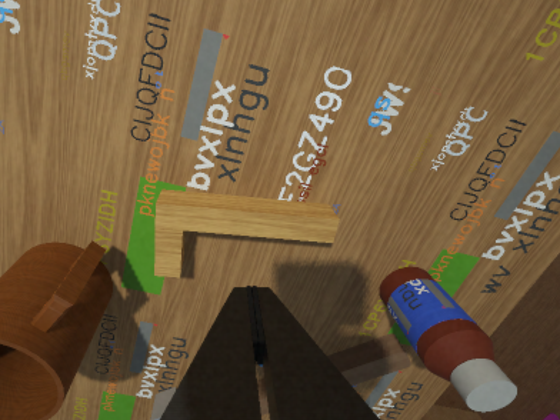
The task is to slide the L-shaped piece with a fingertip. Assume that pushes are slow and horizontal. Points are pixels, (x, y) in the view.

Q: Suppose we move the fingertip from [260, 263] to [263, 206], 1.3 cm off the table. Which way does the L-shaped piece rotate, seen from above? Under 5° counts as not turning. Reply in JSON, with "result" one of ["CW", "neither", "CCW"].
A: {"result": "CCW"}

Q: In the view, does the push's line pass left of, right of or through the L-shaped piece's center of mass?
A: Right of it

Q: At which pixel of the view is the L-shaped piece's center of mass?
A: [226, 222]

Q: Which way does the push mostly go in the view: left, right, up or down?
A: up
